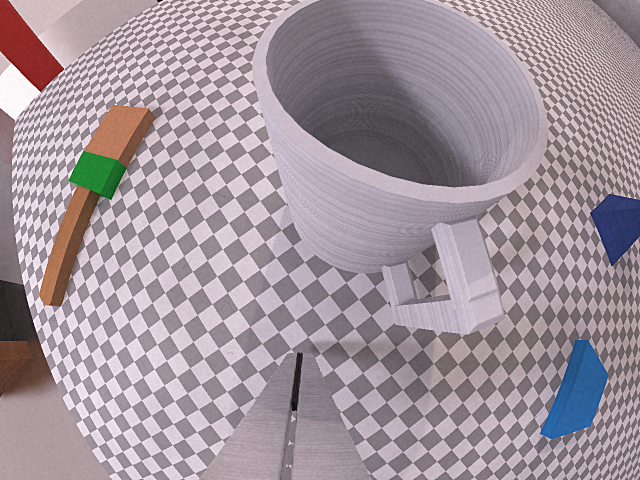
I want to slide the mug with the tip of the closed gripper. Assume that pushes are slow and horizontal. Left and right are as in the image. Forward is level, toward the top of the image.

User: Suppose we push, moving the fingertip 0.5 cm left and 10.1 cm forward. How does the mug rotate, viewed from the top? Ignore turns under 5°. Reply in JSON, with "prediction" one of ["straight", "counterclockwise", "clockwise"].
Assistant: {"prediction": "clockwise"}

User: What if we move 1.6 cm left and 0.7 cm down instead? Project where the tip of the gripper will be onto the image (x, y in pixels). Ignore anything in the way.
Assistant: (270, 353)

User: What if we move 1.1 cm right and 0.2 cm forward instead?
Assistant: (323, 353)
